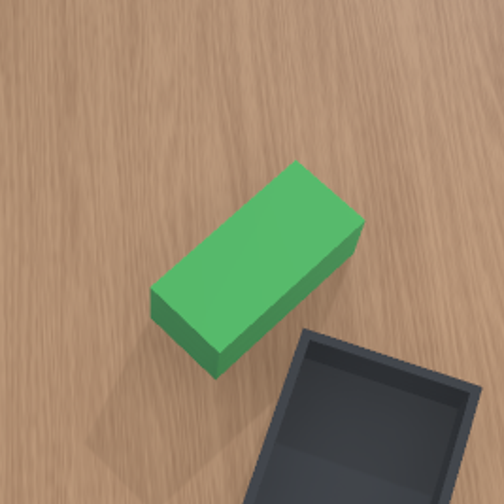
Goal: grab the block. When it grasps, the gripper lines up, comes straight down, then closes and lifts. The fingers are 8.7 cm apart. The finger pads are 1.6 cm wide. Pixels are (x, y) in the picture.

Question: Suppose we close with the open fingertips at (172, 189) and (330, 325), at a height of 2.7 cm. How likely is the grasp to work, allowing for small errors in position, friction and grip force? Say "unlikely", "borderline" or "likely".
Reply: likely
